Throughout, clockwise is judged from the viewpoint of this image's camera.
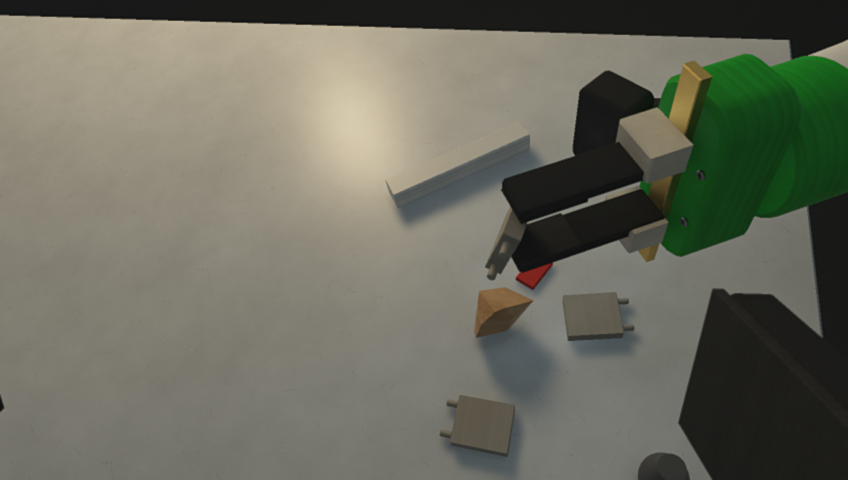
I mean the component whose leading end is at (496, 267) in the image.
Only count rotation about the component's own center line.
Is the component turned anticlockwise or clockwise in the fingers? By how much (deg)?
Clockwise, 18°

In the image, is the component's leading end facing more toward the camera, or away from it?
Toward
